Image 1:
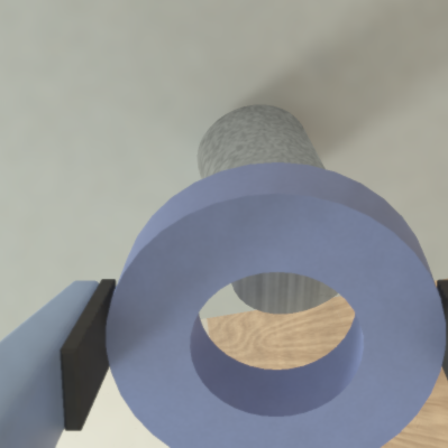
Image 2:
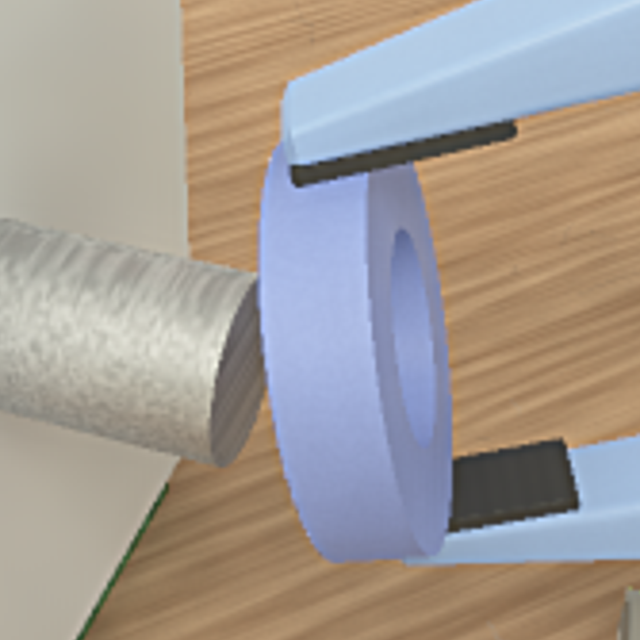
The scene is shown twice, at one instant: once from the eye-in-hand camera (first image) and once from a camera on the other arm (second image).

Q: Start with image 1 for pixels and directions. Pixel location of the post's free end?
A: (298, 263)
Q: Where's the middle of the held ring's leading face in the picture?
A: (277, 304)
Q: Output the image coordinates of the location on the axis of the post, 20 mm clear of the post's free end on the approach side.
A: (330, 343)
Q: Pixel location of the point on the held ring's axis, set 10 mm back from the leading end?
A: (277, 338)
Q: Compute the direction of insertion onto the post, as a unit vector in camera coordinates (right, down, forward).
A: [-0.27, -0.53, 0.80]
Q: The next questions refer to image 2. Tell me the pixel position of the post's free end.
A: (245, 372)
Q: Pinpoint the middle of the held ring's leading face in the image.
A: (317, 349)
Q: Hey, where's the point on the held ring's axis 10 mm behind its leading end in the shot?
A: (396, 340)
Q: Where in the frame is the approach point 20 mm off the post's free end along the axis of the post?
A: (394, 407)
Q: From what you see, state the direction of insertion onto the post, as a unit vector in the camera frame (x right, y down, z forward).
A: [-0.93, -0.23, 0.30]
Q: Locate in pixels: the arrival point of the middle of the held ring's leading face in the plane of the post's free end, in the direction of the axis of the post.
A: (245, 332)
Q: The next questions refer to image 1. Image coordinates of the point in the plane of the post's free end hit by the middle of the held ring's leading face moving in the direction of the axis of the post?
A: (264, 267)
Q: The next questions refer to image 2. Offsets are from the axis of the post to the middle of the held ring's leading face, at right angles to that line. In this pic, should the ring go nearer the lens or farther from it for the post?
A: Farther
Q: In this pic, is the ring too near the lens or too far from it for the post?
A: Too near
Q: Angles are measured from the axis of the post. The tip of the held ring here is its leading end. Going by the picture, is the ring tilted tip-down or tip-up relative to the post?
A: tip-down
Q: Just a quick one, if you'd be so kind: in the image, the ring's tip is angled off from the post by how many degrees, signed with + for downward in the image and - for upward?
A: +19°
